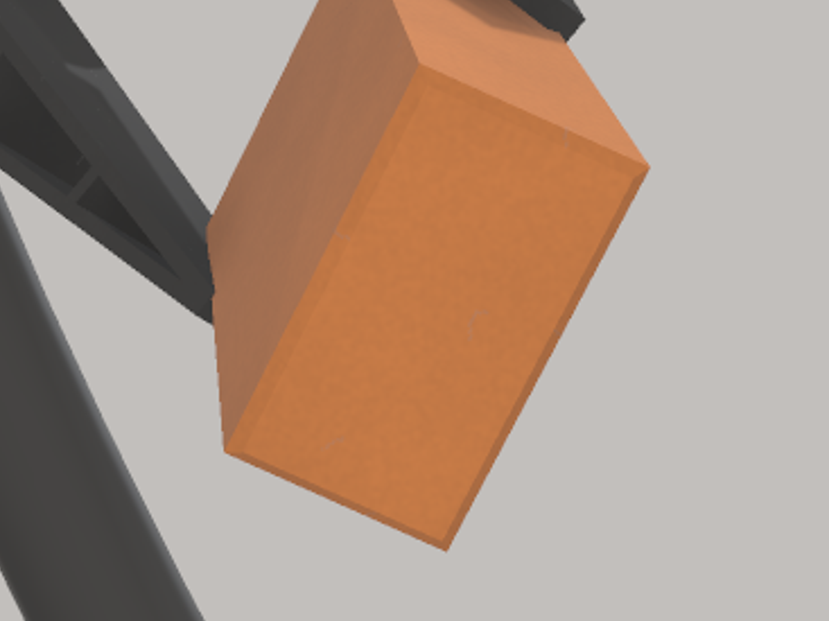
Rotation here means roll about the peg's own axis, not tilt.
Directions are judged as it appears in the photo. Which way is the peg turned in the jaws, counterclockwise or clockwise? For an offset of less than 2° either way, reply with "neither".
counterclockwise

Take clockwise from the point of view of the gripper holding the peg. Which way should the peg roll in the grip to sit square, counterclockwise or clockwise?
counterclockwise

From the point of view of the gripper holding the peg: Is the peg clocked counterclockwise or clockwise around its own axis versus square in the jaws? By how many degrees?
clockwise, 14°

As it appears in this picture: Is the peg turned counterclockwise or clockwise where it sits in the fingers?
counterclockwise
